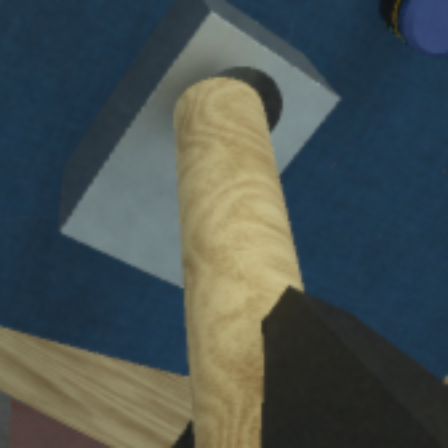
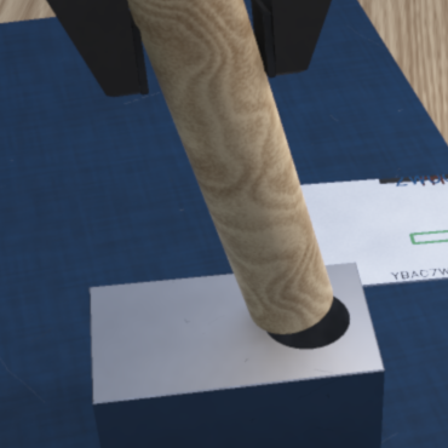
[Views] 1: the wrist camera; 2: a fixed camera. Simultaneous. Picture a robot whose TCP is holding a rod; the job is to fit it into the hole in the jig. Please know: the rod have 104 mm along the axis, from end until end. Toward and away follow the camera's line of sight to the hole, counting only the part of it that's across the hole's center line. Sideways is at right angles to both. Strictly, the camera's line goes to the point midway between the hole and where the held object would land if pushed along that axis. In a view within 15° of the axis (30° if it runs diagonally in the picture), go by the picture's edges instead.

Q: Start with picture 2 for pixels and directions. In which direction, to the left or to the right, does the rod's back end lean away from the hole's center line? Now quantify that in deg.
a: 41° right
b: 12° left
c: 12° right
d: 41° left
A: b

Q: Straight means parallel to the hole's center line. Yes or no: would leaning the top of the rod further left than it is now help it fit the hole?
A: no

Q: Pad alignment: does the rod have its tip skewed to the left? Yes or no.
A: No

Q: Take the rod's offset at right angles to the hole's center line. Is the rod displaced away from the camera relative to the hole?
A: Yes

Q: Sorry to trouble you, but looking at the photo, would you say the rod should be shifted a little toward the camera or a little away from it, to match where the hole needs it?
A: toward

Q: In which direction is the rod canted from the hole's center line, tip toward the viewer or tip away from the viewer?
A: Away

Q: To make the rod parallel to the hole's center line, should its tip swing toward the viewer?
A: Yes

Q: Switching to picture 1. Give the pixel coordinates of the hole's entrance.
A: [238, 108]

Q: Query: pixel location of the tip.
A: [218, 115]

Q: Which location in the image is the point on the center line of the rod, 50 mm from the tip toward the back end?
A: [239, 268]

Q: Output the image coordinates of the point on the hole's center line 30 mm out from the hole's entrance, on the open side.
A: [266, 164]

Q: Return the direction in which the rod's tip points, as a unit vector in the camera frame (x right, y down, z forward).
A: [-0.11, -0.71, 0.70]

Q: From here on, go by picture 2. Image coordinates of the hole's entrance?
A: [306, 318]

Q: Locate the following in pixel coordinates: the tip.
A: [291, 301]

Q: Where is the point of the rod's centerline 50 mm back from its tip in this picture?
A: [241, 159]

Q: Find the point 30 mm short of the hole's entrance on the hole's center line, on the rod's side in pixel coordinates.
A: [305, 230]

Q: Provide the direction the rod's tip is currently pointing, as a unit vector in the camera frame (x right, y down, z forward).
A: [0.14, 0.64, 0.75]

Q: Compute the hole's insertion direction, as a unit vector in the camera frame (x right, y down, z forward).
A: [-0.06, 0.72, 0.69]

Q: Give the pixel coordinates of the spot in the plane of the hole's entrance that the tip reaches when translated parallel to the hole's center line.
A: [291, 308]

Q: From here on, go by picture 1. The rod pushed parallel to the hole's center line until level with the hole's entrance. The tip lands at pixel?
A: [216, 110]

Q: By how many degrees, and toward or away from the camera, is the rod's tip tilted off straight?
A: 10 degrees, toward the camera.

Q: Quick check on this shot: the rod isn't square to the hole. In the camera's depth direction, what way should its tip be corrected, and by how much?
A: Away from the camera, 10°
